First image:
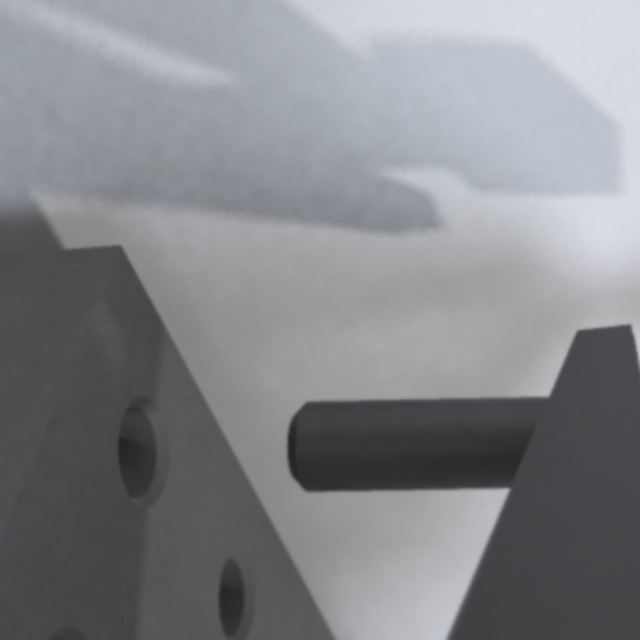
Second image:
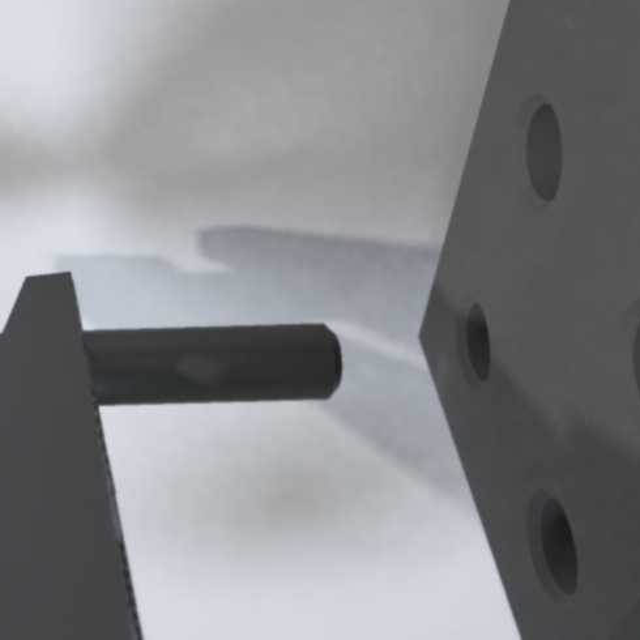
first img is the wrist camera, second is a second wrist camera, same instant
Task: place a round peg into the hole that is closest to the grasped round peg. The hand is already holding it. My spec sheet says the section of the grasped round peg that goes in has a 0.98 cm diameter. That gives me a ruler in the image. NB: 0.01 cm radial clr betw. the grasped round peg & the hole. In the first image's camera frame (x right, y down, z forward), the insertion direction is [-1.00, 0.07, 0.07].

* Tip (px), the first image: [296, 446]
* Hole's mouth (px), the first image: [145, 451]
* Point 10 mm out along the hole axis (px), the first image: [233, 445]
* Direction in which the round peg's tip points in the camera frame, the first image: [-1.00, 0.02, 0.02]
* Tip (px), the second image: [334, 361]
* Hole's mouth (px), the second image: [472, 342]
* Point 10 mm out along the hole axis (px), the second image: [391, 347]
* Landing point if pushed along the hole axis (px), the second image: [473, 351]
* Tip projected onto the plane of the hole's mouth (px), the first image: [140, 456]
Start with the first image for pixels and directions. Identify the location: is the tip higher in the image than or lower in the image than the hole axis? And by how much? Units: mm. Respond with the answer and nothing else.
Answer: Lower, 0.6 mm
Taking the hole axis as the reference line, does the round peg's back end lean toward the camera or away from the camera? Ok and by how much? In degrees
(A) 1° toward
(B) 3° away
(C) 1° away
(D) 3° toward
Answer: B
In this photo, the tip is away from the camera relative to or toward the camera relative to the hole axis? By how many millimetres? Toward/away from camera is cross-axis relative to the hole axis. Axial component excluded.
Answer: Toward, 1.1 mm
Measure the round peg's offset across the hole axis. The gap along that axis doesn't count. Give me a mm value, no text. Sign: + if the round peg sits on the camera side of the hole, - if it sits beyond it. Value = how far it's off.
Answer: 1.1
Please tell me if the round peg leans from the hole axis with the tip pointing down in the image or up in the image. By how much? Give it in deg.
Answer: Up, 3°
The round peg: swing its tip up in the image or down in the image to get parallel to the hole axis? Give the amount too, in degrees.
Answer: Down, 3°
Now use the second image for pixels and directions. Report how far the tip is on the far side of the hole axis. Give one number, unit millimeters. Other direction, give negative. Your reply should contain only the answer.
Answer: -0.3
